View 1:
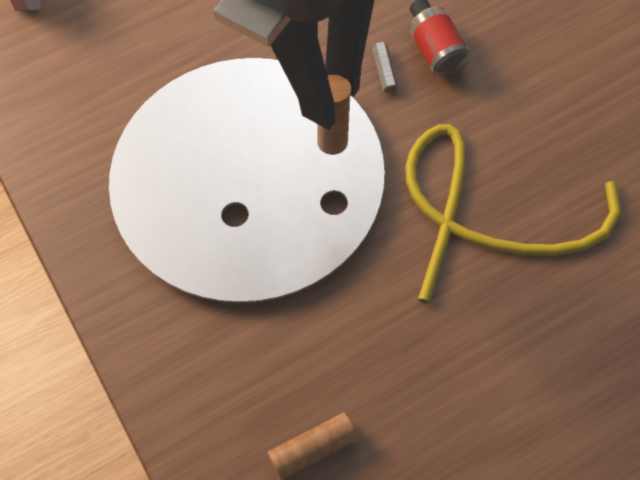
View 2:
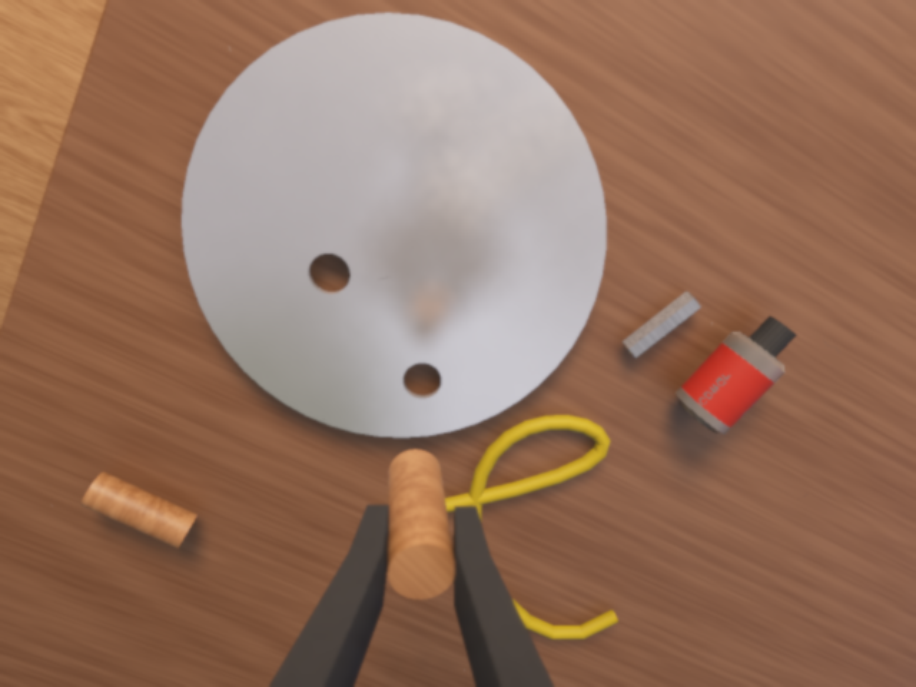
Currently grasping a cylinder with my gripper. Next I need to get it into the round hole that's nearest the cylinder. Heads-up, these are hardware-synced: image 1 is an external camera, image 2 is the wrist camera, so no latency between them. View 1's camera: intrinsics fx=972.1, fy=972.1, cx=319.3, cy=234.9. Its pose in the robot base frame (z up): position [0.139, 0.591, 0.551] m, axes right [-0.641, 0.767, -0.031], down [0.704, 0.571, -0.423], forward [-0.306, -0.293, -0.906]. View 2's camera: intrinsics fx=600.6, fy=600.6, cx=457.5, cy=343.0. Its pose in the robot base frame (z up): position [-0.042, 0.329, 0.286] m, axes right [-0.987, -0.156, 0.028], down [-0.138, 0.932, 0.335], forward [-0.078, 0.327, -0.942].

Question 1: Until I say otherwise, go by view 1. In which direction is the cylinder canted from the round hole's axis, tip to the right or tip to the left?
Left

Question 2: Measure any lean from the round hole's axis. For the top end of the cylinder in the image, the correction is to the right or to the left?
left

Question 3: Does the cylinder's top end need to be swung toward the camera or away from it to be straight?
The top end needs to be swung toward the camera.
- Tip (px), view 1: x=332, y=142
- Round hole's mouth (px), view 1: x=334, y=202
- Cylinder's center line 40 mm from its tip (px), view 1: x=333, y=93
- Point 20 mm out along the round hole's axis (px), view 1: x=333, y=186
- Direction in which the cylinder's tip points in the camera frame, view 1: [0.00, 0.49, 0.87]
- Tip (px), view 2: x=414, y=472
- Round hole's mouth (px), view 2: x=422, y=380
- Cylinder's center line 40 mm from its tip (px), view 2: x=421, y=561
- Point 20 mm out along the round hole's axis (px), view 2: x=420, y=401
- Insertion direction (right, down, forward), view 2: [-0.03, -0.33, 0.94]
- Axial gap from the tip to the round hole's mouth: 69 mm
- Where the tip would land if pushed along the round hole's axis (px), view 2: x=421, y=382
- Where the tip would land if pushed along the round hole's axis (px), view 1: x=334, y=203
